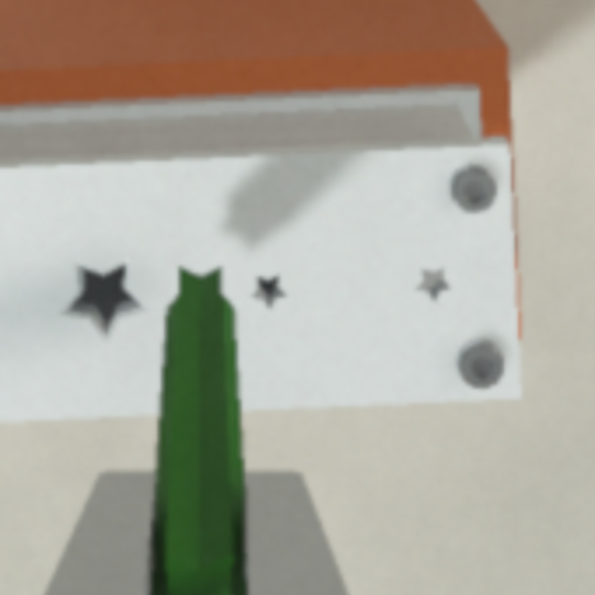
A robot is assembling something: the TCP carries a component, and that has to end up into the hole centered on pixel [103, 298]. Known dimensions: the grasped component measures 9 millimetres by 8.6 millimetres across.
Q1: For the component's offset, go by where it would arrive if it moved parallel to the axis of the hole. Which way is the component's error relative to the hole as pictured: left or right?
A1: Right
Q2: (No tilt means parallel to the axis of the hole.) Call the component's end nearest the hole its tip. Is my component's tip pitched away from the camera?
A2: Yes.
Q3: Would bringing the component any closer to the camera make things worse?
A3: Yes
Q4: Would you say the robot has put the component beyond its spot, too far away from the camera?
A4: No
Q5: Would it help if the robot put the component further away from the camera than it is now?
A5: Yes
